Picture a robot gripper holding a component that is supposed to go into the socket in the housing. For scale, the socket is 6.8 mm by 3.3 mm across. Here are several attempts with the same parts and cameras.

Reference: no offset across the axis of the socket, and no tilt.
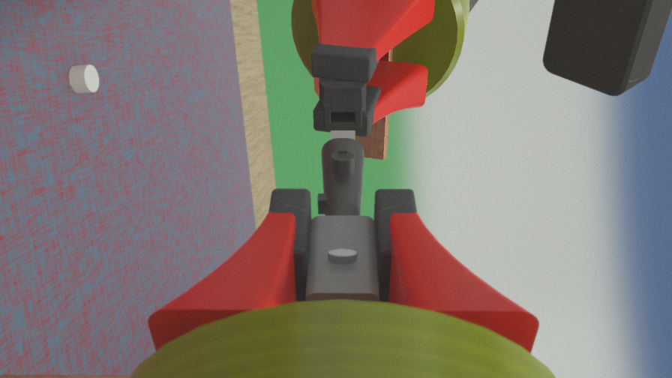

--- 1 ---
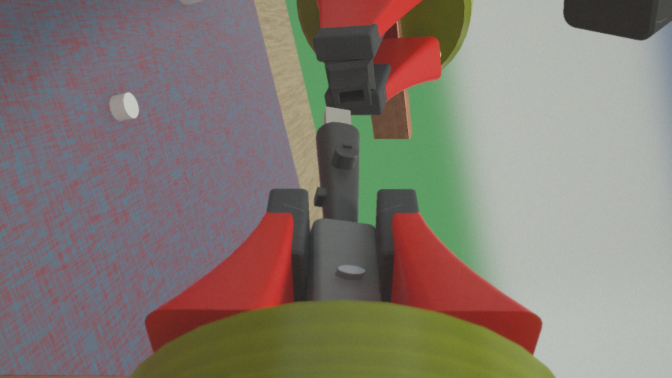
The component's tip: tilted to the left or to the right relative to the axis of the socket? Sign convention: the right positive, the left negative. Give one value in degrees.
-2
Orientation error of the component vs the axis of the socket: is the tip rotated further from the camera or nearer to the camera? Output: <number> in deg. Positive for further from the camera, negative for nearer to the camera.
-11
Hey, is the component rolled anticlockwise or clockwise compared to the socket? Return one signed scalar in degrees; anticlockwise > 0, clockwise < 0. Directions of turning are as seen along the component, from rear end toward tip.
-22
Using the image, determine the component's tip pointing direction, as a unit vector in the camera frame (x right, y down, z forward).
[-0.02, -0.74, 0.67]

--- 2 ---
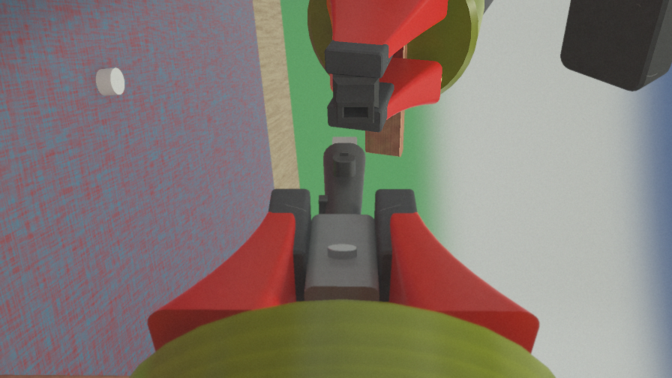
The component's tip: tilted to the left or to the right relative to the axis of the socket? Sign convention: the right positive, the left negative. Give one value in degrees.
-1
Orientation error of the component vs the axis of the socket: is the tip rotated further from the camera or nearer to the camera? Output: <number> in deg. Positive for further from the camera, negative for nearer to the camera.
3
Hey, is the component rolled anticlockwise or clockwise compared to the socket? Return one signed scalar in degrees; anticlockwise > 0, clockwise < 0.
-2
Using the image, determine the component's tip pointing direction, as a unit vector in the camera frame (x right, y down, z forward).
[0.03, -0.55, 0.84]

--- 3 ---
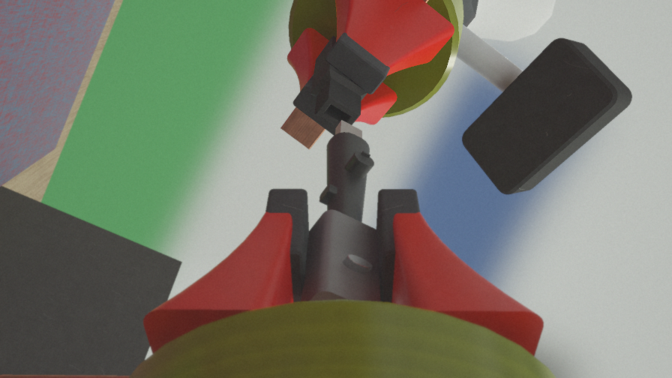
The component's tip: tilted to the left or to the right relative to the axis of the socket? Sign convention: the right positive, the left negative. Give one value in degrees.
0
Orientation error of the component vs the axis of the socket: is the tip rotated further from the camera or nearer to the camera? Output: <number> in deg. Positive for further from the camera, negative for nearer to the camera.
0
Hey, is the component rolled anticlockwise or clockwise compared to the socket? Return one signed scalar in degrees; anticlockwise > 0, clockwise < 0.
3
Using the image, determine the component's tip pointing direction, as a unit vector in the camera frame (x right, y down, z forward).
[0.05, -0.63, 0.77]

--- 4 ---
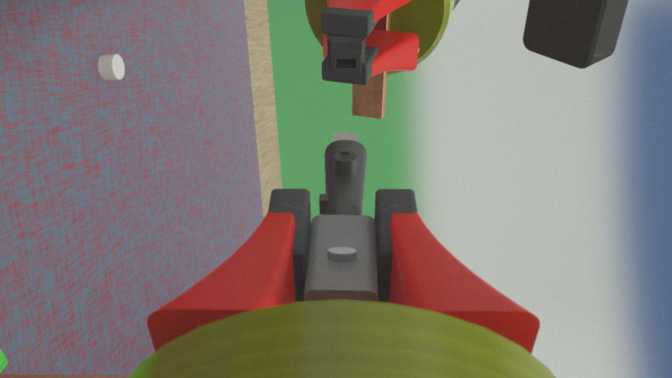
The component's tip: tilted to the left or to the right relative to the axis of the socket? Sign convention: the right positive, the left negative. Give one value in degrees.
0
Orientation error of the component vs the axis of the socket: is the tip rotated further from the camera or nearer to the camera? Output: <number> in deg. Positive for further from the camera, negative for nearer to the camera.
0
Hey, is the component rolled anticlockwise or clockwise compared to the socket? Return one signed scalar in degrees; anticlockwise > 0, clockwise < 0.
0
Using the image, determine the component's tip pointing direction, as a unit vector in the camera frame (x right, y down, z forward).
[0.03, -0.57, 0.82]

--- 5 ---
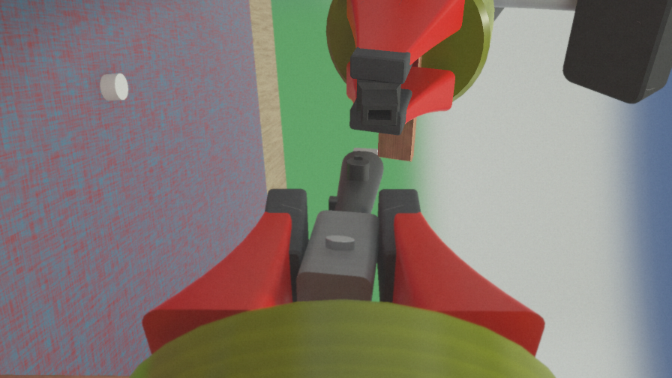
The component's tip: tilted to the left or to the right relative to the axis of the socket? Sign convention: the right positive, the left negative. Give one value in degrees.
6
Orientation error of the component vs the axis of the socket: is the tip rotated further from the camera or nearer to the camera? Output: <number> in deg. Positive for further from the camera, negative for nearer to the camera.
7
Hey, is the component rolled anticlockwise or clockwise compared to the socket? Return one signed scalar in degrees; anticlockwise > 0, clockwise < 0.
0
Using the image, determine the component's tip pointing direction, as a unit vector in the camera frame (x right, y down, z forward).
[0.14, -0.47, 0.87]

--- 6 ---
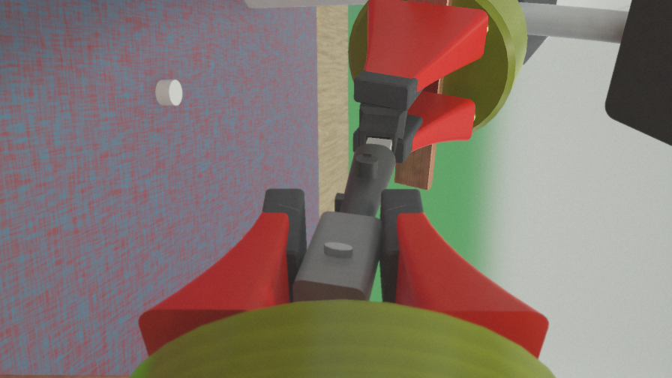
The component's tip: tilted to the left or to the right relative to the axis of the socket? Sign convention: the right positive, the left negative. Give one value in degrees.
2
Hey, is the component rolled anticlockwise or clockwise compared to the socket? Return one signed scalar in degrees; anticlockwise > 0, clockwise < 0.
0
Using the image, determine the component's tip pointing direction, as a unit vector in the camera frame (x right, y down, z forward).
[0.22, -0.53, 0.82]

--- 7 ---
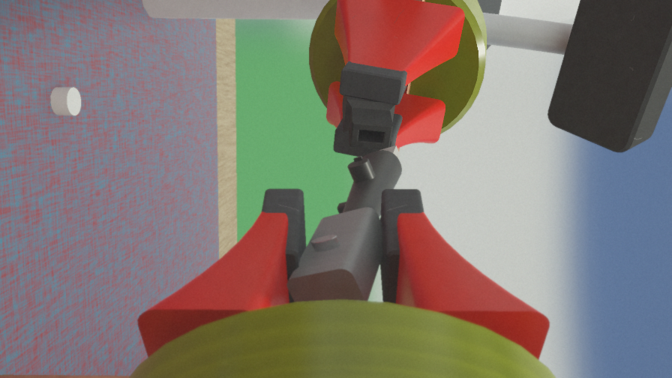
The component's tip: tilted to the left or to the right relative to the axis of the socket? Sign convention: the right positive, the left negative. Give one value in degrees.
14
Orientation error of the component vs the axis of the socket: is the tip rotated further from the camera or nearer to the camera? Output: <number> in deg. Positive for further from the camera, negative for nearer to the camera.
4
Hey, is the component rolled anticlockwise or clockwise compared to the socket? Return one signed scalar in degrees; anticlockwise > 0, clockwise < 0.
29
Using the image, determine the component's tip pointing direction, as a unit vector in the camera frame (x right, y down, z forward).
[0.26, -0.46, 0.85]
